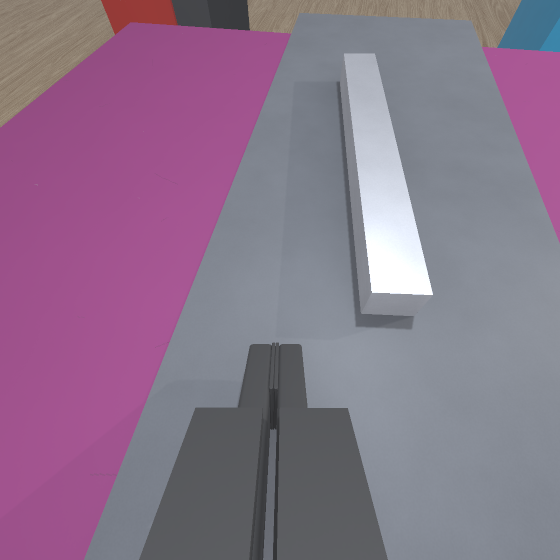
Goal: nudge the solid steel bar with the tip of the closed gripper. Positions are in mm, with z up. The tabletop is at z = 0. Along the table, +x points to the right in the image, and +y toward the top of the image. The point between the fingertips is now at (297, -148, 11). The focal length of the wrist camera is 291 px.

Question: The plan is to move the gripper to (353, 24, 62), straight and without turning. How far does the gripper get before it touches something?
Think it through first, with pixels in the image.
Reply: Path of the gripper's tip: (276, 360) to (368, 50)
Height above the table: 11 mm to 62 mm
Nothing is in the way.
Answer: All the way
